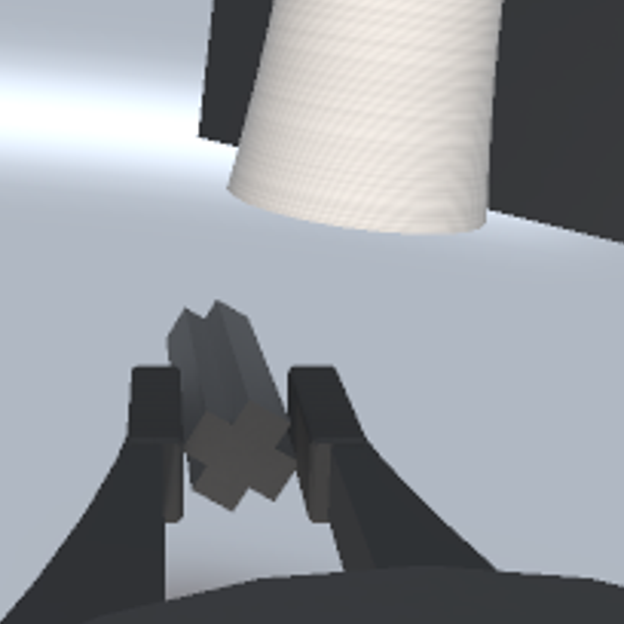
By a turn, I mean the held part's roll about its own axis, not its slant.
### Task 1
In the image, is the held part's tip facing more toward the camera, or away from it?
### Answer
away

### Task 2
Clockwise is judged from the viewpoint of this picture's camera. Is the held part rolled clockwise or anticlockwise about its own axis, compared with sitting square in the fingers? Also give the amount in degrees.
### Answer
30.6° clockwise
